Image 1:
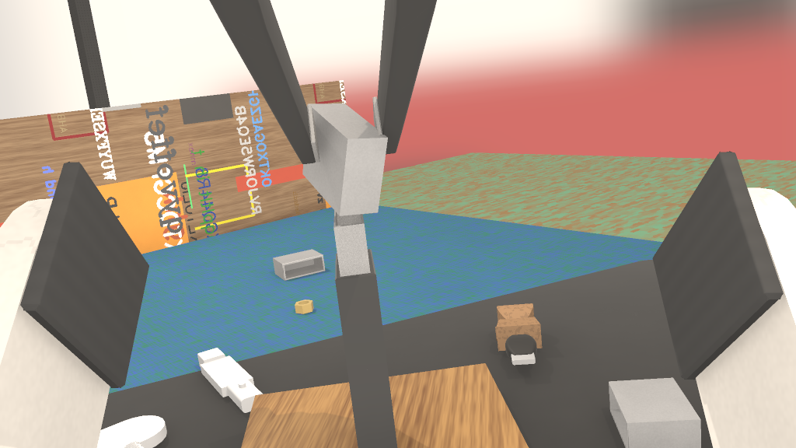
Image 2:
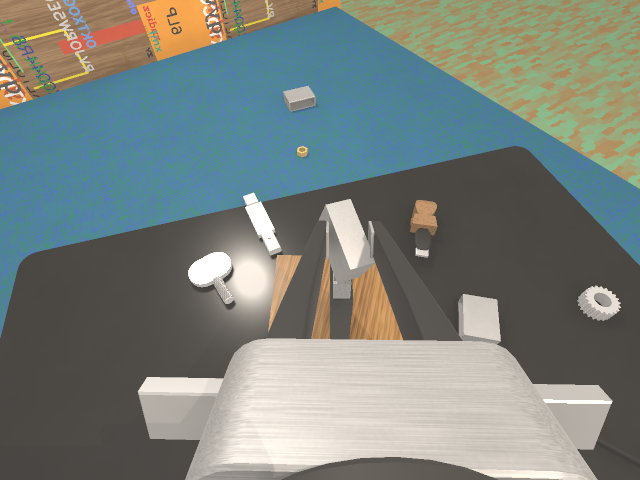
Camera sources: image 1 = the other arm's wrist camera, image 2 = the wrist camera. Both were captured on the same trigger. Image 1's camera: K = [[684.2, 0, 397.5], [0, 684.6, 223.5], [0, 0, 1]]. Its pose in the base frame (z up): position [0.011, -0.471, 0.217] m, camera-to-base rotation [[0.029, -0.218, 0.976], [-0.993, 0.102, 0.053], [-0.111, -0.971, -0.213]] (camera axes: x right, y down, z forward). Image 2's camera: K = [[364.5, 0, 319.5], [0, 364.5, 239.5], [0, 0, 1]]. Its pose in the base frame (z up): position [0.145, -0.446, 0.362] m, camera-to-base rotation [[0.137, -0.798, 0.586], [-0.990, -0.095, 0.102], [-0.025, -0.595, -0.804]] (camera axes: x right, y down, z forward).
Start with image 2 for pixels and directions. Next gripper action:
Tilt the held lid's tail end 13° to the left and 14° further from the camera, pivoting on its lower end. Twist it 22° clockwise, as seen from its tail end. Move the held lid 2.7 mm to the right and 0.6 mm nearer to the camera. Then guide it straight on.
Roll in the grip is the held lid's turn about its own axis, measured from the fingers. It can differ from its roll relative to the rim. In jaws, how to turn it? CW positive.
+21°
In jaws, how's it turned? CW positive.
-21°
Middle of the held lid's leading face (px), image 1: [338, 193]
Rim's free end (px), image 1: [348, 216]
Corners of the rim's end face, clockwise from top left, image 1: [334, 209], [361, 206], [364, 223], [333, 227]
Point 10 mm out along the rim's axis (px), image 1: [345, 191]
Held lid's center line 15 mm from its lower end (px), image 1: [342, 157]
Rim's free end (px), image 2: [341, 260]
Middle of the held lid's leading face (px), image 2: [337, 250]
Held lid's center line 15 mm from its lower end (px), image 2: [343, 242]
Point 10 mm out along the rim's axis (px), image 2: [342, 251]
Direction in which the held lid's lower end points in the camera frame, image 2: [-0.19, 0.36, 0.91]
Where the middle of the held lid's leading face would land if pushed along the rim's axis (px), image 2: [337, 259]
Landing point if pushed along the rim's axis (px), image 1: [341, 216]
